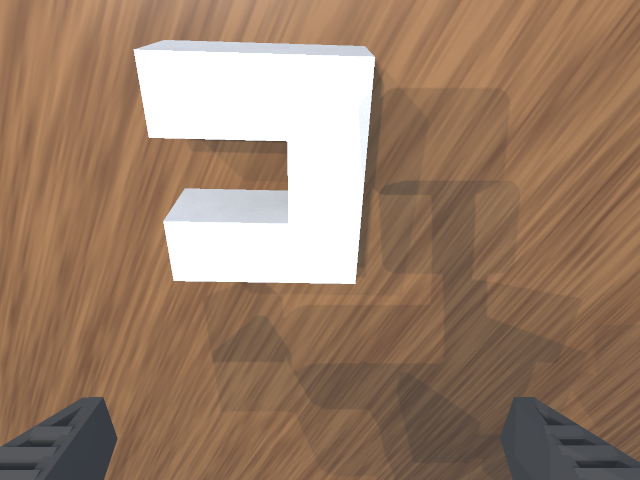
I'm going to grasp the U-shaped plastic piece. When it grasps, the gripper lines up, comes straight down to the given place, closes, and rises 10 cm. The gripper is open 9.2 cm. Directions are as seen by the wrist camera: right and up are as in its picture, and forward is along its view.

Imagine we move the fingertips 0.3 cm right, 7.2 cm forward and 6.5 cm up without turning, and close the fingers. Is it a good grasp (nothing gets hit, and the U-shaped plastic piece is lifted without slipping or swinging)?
Yes

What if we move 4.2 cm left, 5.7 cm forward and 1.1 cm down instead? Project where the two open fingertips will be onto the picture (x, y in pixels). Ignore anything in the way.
[70, 384] and [324, 384]

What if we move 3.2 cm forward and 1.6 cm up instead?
[162, 322] and [460, 322]
